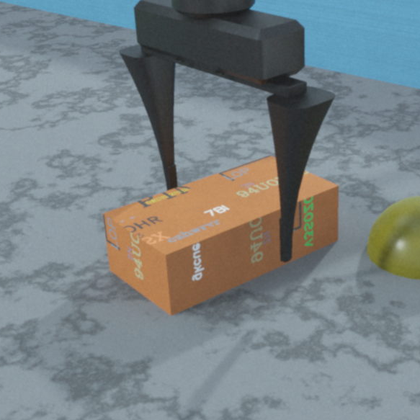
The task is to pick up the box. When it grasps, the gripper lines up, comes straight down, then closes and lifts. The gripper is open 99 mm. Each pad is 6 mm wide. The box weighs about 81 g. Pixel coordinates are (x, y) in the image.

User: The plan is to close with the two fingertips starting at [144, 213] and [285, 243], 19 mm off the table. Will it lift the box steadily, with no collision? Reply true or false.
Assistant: true
